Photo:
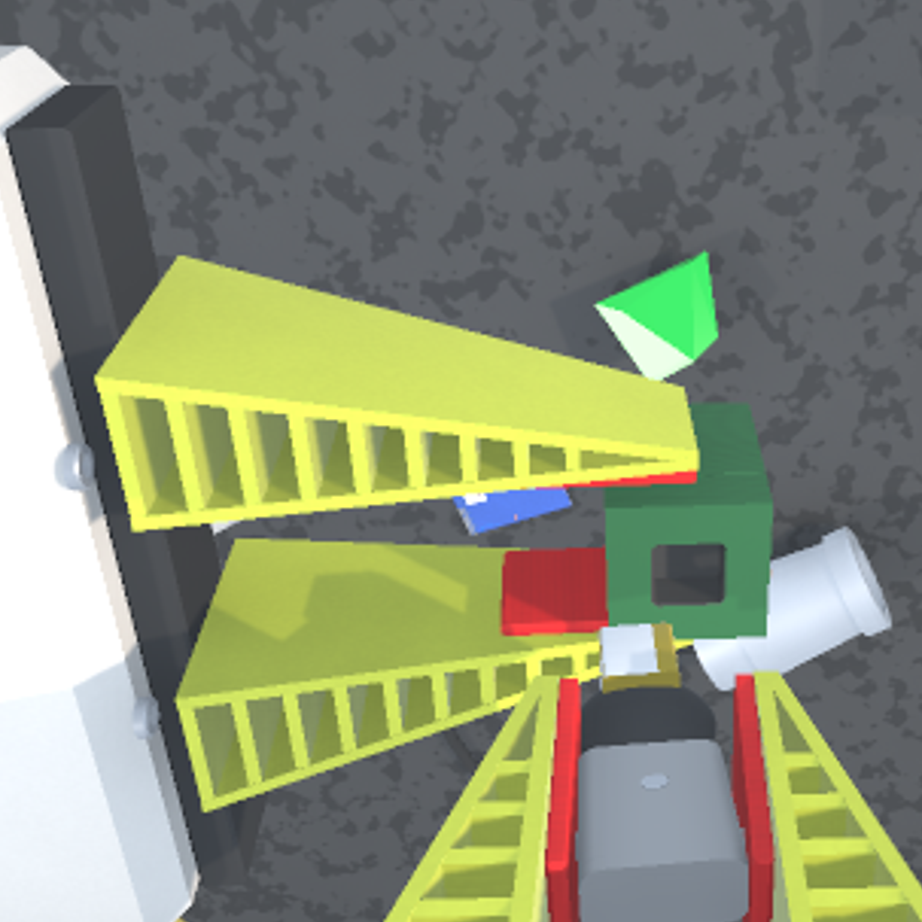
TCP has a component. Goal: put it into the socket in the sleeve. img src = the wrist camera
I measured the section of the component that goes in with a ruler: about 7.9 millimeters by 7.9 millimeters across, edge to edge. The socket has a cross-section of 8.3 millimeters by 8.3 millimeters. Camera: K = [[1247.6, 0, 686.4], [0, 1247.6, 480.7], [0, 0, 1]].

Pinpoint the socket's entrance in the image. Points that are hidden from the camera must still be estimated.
(688, 575)

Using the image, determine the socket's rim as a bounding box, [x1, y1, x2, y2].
[652, 543, 725, 605]

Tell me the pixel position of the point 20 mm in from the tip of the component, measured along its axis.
(651, 782)

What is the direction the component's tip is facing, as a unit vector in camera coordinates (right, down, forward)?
[-0.11, -0.50, 0.86]

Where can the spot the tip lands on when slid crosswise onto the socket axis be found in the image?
(695, 633)

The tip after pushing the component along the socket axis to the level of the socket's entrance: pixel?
(632, 593)

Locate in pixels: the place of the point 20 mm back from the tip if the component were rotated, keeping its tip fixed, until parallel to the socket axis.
(642, 785)

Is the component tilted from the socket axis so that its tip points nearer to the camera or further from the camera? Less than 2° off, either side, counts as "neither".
neither

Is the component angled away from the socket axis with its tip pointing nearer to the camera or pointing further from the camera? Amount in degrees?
1° further

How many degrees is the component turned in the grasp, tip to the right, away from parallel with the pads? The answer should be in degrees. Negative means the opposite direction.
-5

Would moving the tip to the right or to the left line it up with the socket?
right

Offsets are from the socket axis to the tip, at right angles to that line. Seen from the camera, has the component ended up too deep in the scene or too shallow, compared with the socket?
Too deep

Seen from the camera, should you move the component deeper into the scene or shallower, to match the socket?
Shallower
